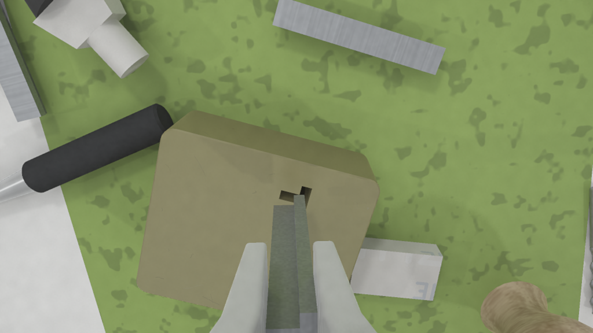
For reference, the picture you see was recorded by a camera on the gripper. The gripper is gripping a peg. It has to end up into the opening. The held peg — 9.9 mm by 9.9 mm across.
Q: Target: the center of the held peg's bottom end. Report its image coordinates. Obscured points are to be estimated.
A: (289, 209)
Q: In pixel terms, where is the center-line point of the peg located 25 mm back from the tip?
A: (289, 245)
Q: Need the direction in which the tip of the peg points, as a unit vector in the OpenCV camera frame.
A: [-0.02, -0.30, 0.95]
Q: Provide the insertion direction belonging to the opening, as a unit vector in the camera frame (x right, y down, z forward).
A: [0.02, -0.32, 0.95]
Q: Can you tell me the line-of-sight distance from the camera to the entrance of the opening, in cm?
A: 15.5 cm
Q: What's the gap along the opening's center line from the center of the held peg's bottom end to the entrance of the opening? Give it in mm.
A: 11.5 mm
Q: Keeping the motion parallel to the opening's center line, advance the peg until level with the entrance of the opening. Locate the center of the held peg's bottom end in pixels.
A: (290, 195)
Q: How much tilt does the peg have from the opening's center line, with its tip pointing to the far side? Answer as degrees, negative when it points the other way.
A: 1
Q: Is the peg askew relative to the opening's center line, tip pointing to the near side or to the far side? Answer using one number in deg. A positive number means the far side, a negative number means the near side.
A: 1
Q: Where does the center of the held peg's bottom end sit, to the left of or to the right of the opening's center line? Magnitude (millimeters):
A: 1.4 mm left
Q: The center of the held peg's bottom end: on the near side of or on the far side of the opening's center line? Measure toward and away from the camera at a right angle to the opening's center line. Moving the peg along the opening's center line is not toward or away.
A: Near side
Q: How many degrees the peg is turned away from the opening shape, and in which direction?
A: 16° counterclockwise
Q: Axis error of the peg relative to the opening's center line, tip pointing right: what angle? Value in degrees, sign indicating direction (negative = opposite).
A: -3
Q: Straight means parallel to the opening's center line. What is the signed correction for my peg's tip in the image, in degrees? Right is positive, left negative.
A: 3°
